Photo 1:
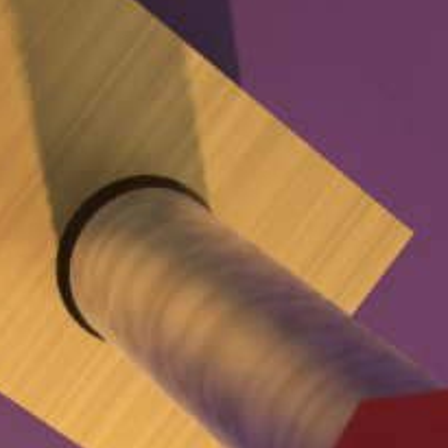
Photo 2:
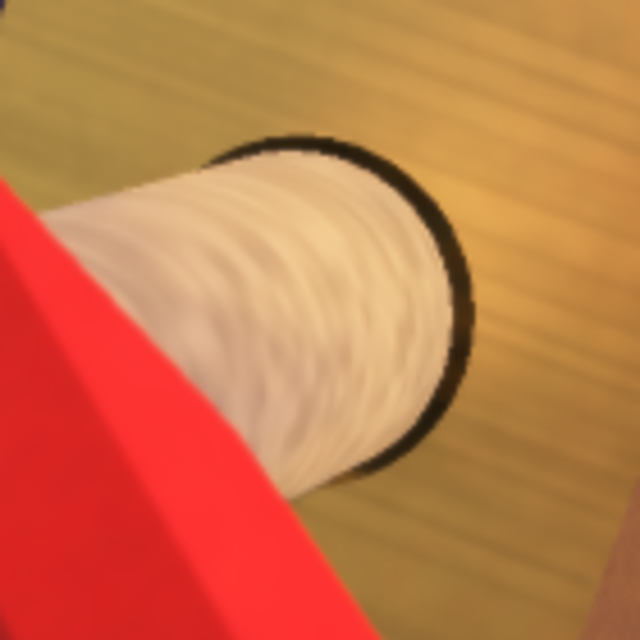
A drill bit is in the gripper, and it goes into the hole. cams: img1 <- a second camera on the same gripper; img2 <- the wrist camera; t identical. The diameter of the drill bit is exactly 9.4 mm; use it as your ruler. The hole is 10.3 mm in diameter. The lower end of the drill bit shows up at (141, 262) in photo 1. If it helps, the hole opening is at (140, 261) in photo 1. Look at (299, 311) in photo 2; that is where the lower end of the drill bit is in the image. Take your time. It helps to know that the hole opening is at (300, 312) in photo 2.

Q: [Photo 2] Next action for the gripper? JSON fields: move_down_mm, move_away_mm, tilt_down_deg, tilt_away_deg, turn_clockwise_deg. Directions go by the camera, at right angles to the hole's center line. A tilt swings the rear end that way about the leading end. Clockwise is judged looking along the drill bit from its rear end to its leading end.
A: {"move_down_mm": 0.0, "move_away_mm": 0.0, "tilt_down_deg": 0, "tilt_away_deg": 0, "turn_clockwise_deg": 0}
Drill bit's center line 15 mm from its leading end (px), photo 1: (245, 347)
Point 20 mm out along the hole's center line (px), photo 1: (282, 378)
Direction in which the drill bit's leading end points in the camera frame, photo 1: [-0.49, -0.42, 0.77]
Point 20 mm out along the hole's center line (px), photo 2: (103, 387)
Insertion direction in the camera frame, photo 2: [0.34, -0.16, 0.93]
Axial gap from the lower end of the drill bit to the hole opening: 0 mm
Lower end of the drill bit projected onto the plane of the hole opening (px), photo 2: (301, 311)
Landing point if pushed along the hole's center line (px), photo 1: (140, 261)
